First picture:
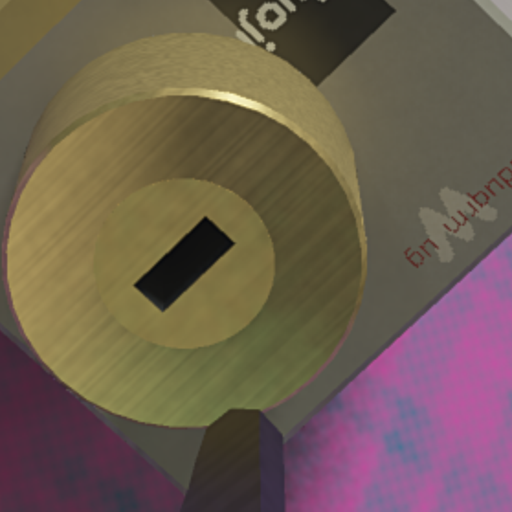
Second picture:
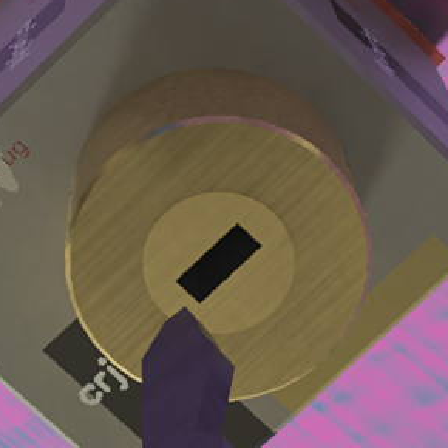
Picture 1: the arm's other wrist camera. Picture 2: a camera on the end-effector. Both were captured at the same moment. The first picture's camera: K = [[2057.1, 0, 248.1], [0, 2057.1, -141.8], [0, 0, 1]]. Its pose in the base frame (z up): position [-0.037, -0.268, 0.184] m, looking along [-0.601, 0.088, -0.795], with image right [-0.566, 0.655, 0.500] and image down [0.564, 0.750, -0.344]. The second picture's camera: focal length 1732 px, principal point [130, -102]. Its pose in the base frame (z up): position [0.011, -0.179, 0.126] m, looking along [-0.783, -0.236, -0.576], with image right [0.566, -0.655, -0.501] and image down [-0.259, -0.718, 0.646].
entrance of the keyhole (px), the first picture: [184, 264]
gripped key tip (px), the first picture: [230, 429]
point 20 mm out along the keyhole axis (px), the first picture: [173, 403]
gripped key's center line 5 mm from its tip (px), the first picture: [229, 471]
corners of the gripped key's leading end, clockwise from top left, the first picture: [206, 427], [231, 408], [253, 432], [229, 451]
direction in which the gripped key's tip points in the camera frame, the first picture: [0.00, -0.22, 0.98]
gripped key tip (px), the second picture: [184, 324]
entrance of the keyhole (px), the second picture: [218, 263]
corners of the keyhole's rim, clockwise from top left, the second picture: [174, 280], [237, 222], [262, 245], [199, 303]
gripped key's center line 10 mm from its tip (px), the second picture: [189, 393]
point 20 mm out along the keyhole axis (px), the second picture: [232, 383]
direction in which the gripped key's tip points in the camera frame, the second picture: [0.00, -0.22, 0.98]
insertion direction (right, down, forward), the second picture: [0.00, -0.22, 0.98]
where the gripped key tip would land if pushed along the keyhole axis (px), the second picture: [178, 226]
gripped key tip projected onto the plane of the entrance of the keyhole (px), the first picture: [232, 307]

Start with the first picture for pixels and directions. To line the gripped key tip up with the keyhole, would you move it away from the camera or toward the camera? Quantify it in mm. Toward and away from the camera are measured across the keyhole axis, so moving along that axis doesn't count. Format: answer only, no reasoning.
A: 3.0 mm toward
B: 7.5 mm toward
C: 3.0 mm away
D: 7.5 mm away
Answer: A

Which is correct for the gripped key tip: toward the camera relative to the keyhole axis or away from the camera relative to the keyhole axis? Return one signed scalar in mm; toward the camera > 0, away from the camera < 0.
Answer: -3.0

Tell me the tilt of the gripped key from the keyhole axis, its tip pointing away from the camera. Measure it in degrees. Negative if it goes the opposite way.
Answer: 0.0

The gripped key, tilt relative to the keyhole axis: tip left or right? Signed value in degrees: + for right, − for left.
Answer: 0.0

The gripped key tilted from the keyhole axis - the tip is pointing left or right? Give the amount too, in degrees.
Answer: 0.0°

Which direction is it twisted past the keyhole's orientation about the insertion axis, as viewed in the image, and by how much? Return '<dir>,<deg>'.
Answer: clockwise,4.7
